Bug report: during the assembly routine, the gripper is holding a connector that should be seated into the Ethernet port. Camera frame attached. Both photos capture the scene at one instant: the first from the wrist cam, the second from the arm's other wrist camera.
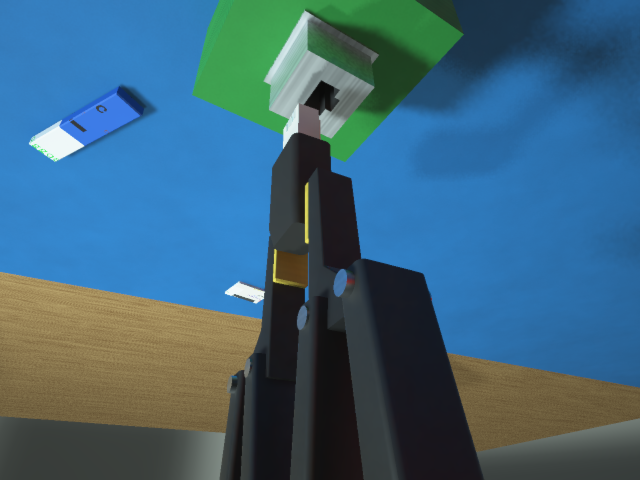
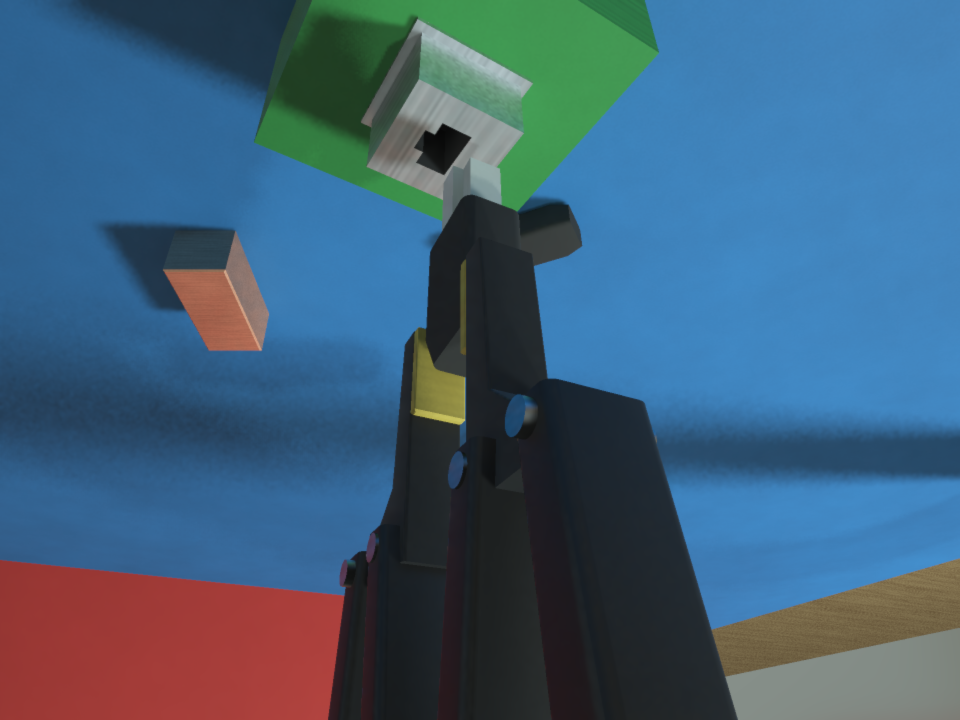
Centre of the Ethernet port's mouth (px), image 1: [320, 98]
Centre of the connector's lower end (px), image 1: [300, 119]
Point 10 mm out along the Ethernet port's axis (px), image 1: [321, 119]
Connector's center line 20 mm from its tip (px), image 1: [300, 169]
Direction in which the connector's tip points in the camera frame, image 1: [-0.02, -0.86, 0.51]
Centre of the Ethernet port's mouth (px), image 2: [443, 150]
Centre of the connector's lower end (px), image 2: [472, 183]
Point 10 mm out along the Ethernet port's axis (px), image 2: [442, 182]
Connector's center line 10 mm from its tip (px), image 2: [473, 216]
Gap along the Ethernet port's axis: 10.0 mm
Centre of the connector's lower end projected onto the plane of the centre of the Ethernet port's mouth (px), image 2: [472, 150]
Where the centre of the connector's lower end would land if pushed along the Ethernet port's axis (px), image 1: [301, 98]

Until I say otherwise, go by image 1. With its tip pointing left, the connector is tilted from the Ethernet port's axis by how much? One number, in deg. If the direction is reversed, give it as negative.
0

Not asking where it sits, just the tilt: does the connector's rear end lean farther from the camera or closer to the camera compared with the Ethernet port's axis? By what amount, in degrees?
3 degrees farther

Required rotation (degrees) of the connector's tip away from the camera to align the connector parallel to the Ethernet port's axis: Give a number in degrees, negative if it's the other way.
3

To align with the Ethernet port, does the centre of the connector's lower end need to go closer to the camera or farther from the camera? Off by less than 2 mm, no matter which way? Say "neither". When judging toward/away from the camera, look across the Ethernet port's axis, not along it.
neither

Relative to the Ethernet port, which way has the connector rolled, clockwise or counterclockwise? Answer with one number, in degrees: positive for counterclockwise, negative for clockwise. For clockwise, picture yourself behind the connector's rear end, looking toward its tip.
6
